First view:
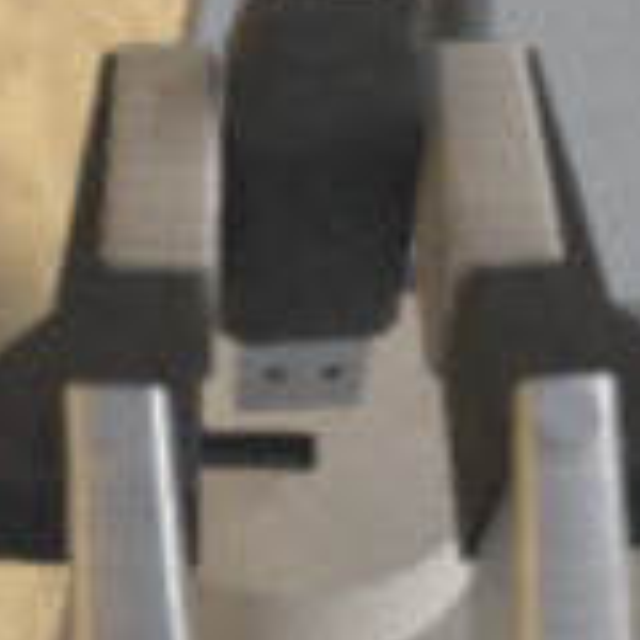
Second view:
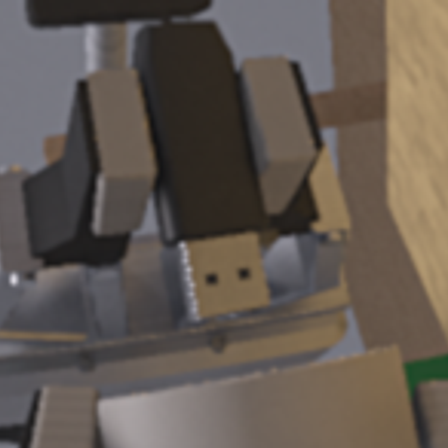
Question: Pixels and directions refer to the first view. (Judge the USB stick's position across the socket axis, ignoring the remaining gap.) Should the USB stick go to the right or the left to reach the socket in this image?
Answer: The left

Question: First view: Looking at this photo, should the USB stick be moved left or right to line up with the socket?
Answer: It should be moved left.

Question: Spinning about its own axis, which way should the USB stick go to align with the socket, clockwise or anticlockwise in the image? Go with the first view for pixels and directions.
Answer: It should go clockwise.

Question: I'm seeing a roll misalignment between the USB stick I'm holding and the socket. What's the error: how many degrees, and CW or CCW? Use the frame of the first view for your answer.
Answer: 7° CCW

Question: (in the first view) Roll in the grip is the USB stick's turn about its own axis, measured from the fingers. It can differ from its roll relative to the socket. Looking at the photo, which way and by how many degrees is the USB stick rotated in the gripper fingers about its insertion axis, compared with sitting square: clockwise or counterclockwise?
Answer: counterclockwise, 5°

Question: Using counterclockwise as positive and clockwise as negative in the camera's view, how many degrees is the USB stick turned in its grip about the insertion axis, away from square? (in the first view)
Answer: +5°

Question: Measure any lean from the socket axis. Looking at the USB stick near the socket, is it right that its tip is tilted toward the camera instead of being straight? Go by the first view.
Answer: Yes

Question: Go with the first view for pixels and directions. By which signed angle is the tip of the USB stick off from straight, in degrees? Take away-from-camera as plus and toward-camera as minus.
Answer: -3°
